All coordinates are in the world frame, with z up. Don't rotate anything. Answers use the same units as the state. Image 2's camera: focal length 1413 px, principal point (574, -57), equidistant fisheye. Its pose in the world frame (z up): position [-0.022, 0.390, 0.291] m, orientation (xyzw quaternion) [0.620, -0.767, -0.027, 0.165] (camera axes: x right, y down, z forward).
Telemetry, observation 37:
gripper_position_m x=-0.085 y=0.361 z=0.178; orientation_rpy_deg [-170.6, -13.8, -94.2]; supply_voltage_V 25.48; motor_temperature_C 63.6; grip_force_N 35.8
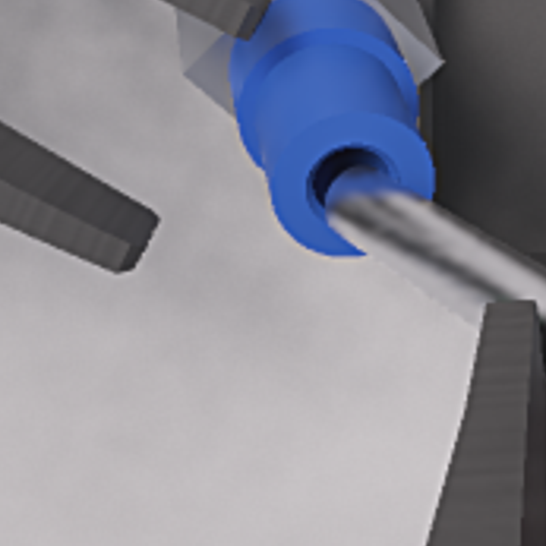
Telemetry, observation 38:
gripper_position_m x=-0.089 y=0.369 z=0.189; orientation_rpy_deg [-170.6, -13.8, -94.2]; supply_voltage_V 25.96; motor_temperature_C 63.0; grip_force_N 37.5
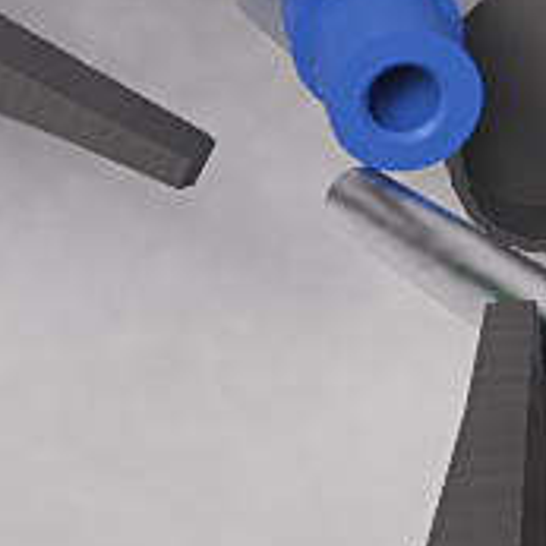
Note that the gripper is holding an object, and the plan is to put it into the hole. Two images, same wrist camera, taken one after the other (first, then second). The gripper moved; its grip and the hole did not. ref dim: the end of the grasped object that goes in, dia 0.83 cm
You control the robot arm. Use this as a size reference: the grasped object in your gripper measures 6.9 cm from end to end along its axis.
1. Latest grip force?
37.5 N
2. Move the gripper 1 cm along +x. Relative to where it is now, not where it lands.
x=0.010 y=0.000 z=0.000
